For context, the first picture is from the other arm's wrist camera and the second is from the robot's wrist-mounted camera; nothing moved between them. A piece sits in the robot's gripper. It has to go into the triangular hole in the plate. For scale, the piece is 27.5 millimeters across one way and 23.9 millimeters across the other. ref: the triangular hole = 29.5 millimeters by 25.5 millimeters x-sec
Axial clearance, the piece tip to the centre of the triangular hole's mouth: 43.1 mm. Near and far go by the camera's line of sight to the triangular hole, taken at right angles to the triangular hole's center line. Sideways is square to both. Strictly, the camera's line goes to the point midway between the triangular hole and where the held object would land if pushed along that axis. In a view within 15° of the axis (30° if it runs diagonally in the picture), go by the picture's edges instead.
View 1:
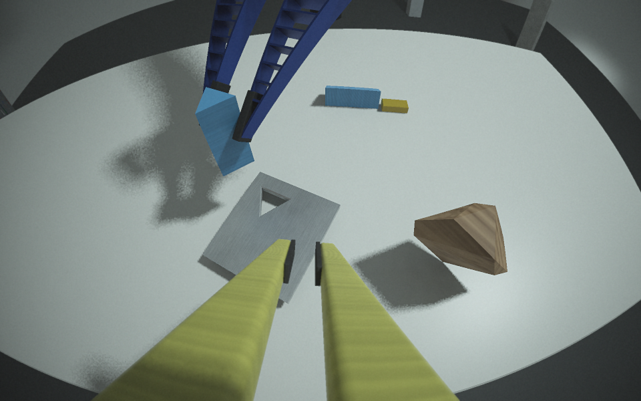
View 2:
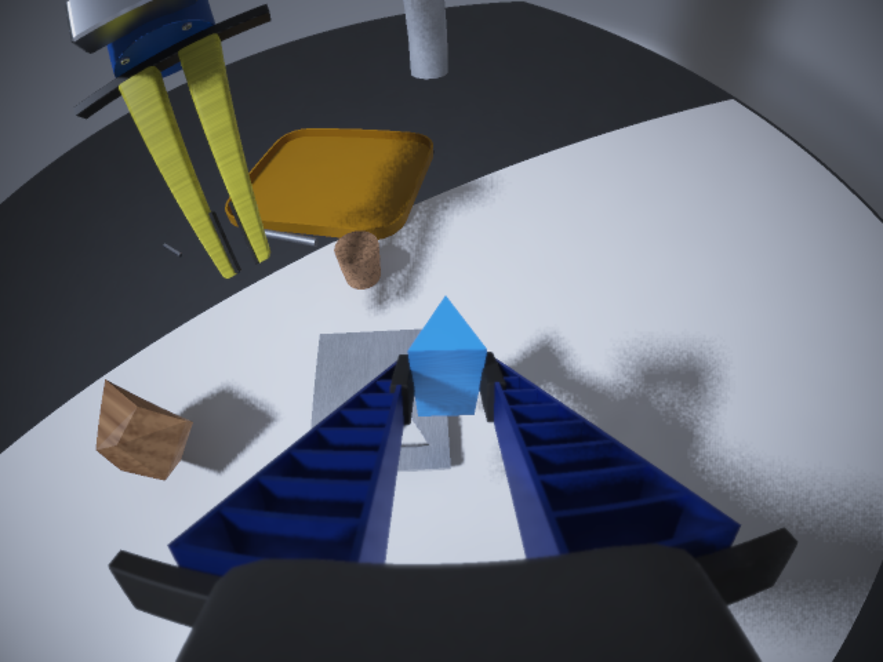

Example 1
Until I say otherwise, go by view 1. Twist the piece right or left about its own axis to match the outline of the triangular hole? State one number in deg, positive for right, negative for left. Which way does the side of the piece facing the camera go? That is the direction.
2

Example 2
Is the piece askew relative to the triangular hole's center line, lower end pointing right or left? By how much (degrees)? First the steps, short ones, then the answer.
Lower end at (235, 162)
50 mm back along its center line: (218, 115)
If it were straight, that would be at (218, 115)
The difference has a component of 0.0 px left
At about 1.48 px/mm, that's 0.0 / 1.48 = 0.0 mm
Its upper end leans asin(0.0 / 50) = 0° that way
=> 0°

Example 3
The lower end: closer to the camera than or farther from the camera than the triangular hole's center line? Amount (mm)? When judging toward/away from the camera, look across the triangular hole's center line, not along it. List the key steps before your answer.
View 1: lower end at (235, 162), triangular hole at (270, 200)
View 2: lower end at (445, 400), triangular hole at (404, 432)
Let g be the gap along the axis, d the offset away from view 1's camera, and s the offset to the right in view 1
s ≈ -16.9 mm
In view 1 it looks 37.5 mm out along the axis: 0.55 g + 0.84 d + 0.05 s = 37.5
In view 2 it looks 9.4 mm out along the axis: 0.32 g - 0.77 d - 0.55 s = 9.4
Solving: g = 42.8 mm, d = 17.6 mm
=> Farther, 17.6 mm

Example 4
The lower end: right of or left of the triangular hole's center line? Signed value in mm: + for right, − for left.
-16.9
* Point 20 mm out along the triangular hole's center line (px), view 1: (266, 187)
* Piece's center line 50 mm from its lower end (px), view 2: (446, 351)
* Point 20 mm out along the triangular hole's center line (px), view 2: (401, 421)
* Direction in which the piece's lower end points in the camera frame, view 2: [0.00, 0.53, 0.85]
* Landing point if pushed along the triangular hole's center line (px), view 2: (445, 428)
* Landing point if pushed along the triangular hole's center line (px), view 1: (247, 191)
